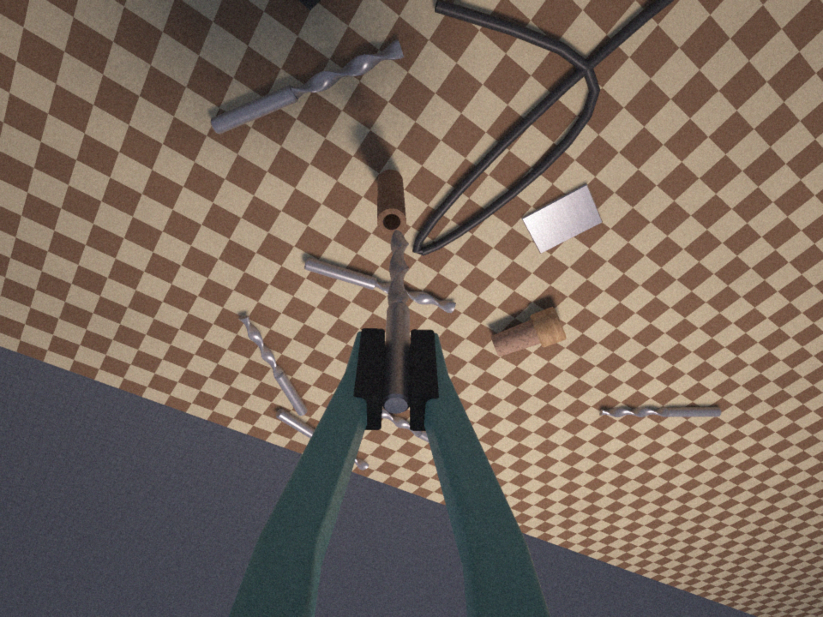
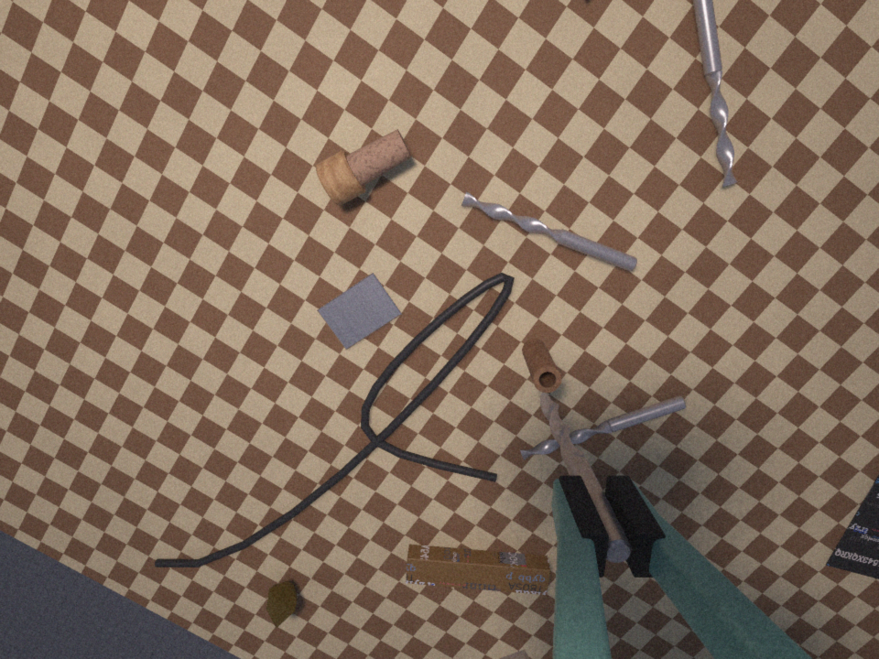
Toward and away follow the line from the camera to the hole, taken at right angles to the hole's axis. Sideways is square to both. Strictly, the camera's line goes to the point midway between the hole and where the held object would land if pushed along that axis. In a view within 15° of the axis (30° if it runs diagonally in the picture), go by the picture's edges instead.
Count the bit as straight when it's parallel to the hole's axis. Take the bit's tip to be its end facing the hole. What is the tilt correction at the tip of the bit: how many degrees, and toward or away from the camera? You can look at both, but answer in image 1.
2° toward the camera

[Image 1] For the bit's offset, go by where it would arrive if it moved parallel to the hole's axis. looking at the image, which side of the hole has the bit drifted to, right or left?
right

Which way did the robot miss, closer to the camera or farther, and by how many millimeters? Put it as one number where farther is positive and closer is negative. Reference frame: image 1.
-2 mm

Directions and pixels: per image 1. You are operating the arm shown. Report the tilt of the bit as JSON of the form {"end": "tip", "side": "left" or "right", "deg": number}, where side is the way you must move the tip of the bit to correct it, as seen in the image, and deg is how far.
{"end": "tip", "side": "left", "deg": 2}

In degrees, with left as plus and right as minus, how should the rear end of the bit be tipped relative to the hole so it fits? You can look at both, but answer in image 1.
-2°

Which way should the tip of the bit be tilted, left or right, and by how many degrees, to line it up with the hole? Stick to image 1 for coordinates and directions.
Left, 2 degrees
